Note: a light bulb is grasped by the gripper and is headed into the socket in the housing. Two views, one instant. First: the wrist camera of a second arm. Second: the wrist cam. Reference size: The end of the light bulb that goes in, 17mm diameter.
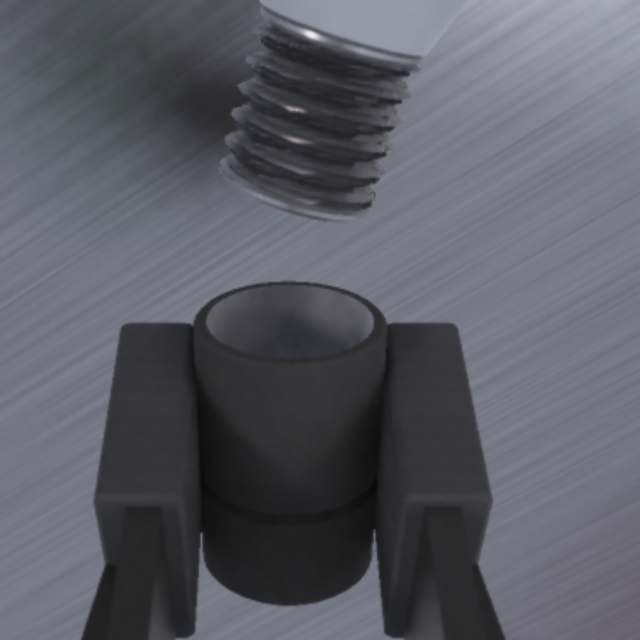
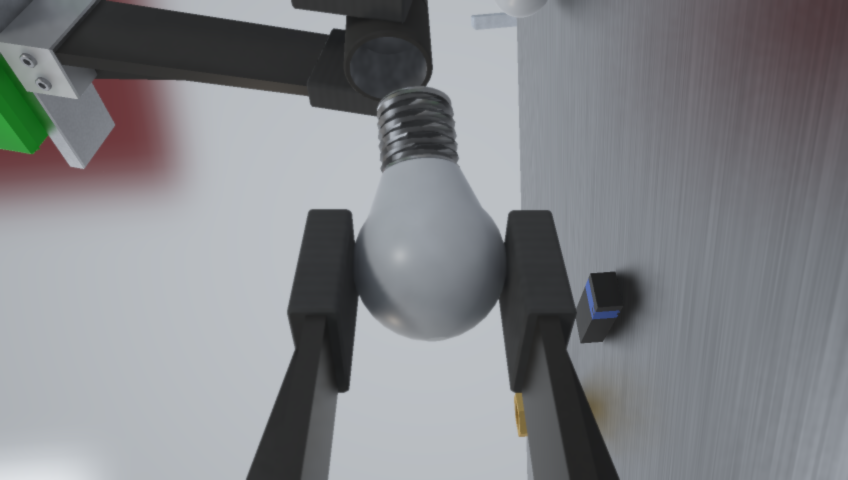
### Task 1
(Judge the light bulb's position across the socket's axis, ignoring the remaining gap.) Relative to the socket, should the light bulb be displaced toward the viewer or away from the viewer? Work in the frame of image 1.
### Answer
Toward the viewer
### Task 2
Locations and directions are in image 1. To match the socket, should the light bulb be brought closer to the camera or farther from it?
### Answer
Closer
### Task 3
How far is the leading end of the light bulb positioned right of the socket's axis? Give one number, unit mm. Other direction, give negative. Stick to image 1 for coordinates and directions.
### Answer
0.2
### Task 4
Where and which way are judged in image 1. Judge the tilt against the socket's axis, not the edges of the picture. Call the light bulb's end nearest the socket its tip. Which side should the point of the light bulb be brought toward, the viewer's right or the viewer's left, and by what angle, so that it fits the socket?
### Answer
The viewer's right, 16°
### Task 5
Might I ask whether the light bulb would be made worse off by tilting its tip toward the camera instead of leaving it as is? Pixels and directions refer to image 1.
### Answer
Yes
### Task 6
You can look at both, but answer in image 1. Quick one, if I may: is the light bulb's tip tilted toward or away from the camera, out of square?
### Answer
Toward
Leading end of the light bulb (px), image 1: (293, 192)
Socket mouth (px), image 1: (290, 319)
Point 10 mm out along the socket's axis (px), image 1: (291, 229)
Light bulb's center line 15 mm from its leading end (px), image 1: (337, 47)
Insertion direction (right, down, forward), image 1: [0.00, 0.86, 0.52]
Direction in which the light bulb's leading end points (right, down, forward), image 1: [-0.28, 0.85, 0.45]
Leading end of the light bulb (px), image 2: (414, 106)
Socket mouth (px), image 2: (388, 69)
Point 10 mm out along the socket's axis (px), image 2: (388, 99)
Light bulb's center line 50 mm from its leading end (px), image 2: (436, 332)
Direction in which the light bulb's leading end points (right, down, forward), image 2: [-0.09, -0.94, 0.33]
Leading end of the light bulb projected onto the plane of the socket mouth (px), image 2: (412, 70)
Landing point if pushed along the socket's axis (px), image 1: (292, 297)
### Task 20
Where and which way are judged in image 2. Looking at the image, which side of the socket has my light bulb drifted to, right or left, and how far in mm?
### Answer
Right, 5.5 mm
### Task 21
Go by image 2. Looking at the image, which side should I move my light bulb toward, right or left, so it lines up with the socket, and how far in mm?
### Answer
Left, 5.5 mm
